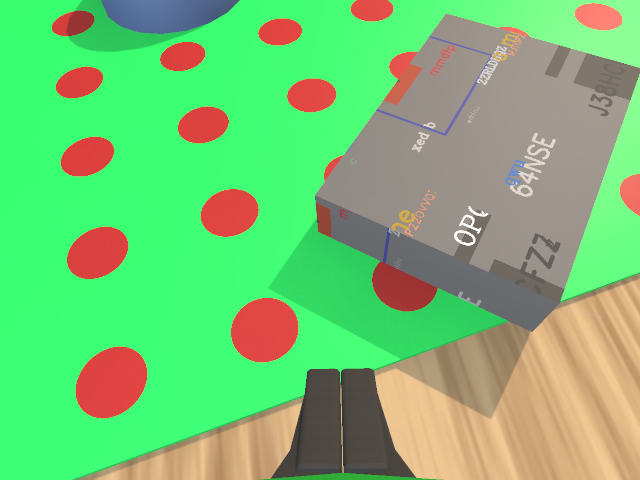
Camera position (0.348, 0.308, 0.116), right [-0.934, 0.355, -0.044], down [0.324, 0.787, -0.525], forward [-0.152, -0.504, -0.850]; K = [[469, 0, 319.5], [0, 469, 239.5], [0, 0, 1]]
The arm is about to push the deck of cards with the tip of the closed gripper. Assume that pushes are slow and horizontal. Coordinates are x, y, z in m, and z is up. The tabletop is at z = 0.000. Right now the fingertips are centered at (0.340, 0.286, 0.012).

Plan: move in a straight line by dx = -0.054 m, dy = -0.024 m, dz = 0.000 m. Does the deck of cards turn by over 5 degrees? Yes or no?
Yes

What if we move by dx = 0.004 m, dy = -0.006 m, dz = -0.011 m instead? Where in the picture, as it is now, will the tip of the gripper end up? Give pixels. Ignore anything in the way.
(315, 394)

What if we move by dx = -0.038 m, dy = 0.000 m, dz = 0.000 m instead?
(495, 340)
